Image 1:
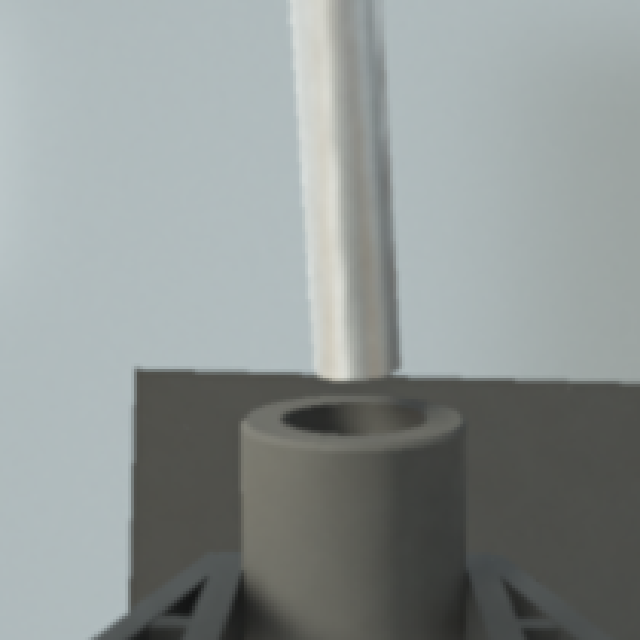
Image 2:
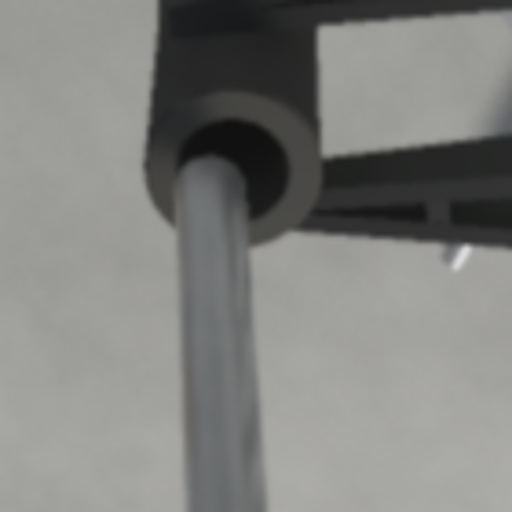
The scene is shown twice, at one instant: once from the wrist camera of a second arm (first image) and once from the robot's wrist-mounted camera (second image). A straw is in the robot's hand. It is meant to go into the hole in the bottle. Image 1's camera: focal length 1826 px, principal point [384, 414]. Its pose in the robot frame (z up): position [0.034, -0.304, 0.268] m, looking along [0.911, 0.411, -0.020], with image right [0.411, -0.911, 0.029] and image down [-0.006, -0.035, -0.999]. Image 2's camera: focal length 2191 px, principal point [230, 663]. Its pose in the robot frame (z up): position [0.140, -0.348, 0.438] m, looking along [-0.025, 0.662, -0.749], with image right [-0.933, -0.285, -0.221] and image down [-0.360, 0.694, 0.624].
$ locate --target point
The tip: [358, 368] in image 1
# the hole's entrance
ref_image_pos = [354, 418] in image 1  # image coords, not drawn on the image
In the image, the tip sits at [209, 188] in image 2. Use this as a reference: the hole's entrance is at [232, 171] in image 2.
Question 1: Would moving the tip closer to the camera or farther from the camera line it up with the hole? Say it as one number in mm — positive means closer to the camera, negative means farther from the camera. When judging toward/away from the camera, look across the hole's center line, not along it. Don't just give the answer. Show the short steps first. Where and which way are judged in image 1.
Image 1: tip at [358, 368], hole at [354, 418]
Image 2: tip at [209, 188], hole at [232, 171]
Let g be the gap along the axis, d the offset away from image 1's camera, and s the offset to the right in image 1
s ≈ 0.3 mm
In image 1 it looks 3.5 mm out along the axis: 0.97 g + 0.22 d = 3.5
In image 2 it looks -2.0 mm across the axis (right is positive): -0.98 d - 0.18 s = -2.0
Solving: g = 3.2 mm, d = 2.0 mm
Answer: 2.0
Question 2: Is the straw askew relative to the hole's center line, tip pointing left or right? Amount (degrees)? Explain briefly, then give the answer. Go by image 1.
Tip at [358, 368]
20 mm back along its center line: [341, 82]
If it were straight, that would be at [357, 81]
The difference has a component of 16.2 px left
At about 14.69 px/mm, that's 16.2 / 14.69 = 1.1 mm
Its tail end leans asin(1.1 / 20) = 3° that way, so its tip points right
Answer: 3° right
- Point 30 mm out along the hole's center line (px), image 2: [226, 353]
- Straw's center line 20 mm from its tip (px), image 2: [216, 317]
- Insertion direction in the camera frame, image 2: [0.02, -0.64, 0.77]
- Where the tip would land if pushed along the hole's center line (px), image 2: [210, 171]
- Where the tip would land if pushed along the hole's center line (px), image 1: [358, 412]
